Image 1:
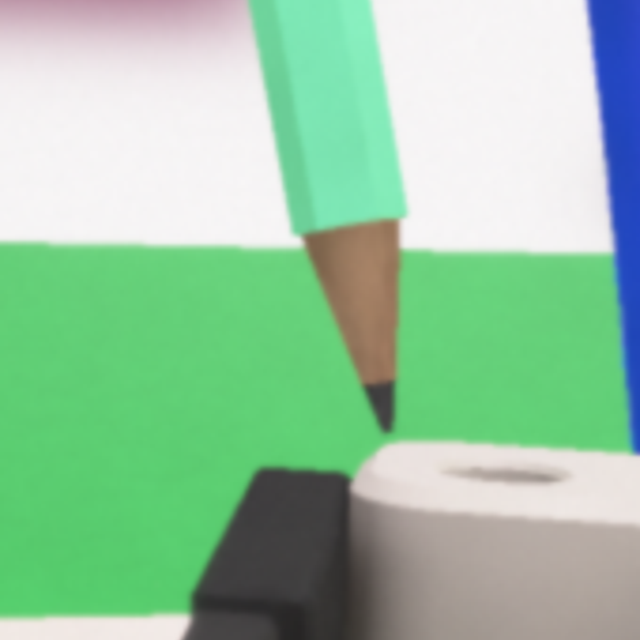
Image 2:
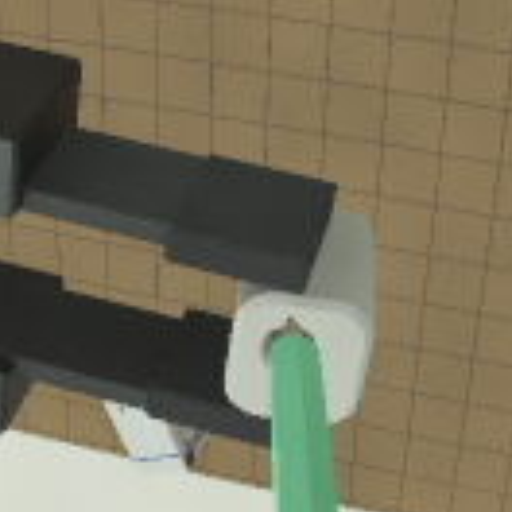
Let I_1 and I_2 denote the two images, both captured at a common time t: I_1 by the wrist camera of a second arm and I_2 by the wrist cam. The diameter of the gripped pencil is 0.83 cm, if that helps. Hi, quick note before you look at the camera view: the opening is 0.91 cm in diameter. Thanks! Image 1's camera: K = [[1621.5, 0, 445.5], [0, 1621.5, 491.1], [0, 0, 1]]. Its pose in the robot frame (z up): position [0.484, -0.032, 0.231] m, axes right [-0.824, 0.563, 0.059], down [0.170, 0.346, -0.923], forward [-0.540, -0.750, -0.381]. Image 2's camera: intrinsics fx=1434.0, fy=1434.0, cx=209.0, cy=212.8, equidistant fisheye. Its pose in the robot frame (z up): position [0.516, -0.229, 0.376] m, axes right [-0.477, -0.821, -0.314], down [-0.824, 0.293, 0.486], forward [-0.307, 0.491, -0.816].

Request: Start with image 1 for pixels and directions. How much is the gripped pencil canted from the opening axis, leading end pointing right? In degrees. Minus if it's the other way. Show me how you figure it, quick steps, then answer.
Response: Leading end at x=388, y=433
20 mm back along its center line: x=336, y=148
If it were straight, that would be at x=404, y=142
The difference has a component of 68.8 px left
At about 14.58 px/mm, that's 68.8 / 14.58 = 4.7 mm
Its tail end leans asin(4.7 / 20) = 14° that way, so its leading end points right
=> +14
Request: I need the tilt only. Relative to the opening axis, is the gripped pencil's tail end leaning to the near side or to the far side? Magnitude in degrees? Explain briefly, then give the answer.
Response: If it were straight, the gripped pencil would be seen about 82° from end-on
It's seen about 86° from end-on
Its tail end leans 86 - 82 = 4° to the far side, so its leading end points to the near side
=> 4° to the far side
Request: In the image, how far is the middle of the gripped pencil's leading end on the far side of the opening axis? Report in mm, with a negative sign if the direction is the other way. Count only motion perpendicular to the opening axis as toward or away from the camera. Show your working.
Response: Image 1: leading end at x=388, y=433, opening at x=501, y=470
Image 2: leading end at x=290, y=318, opening at x=289, y=350
Let g be the gap along the axis, d the offset away from image 1's camera, and s the offset to the right in image 1
s ≈ -8.2 mm
In image 1 it looks 2.1 mm out along the axis: 0.99 g + 0.16 d + 0.01 s = 2.1
In image 2 it looks -0.3 mm across the axis (right is positive): 1.0 d - 0.04 s = -0.3
Solving: g = 2.3 mm, d = -0.6 mm
=> -0.6
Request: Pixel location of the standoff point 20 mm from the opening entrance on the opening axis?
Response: x=521, y=184
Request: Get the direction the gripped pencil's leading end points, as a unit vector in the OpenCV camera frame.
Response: [0.17, 0.98, 0.11]
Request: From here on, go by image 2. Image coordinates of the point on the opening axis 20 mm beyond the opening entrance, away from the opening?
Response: x=281, y=428
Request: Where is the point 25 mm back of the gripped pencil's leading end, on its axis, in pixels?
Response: x=296, y=385
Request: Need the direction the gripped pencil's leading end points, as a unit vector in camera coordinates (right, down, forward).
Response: [0.02, -0.32, 0.95]
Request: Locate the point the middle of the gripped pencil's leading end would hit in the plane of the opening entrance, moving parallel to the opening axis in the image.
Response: x=291, y=310
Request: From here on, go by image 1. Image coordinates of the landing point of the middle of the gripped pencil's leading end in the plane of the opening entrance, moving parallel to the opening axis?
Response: x=386, y=464
